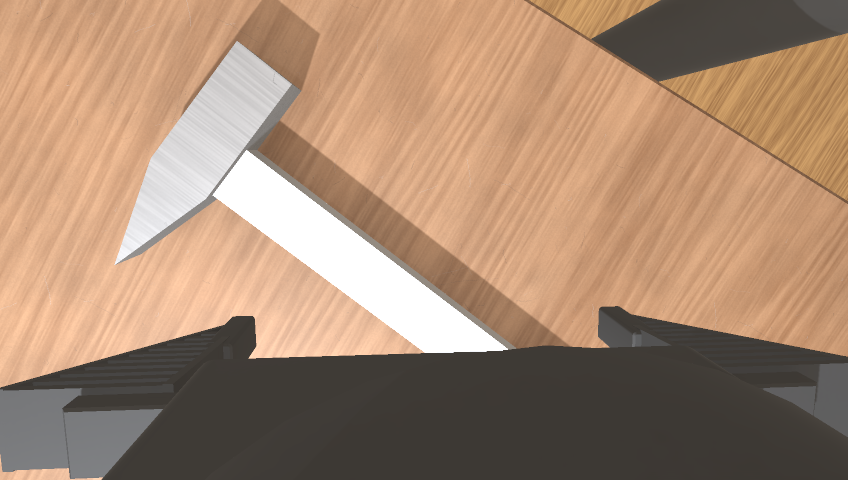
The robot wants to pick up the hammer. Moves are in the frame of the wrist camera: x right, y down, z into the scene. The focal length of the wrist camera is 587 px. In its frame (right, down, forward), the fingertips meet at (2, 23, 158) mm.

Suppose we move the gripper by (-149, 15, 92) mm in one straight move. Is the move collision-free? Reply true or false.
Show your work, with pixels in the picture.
Path of the gripper's tip: (429, 326) to (78, 330)
Height above the table: 146 mm to 48 mm
Nothing is in the way.
Answer: true
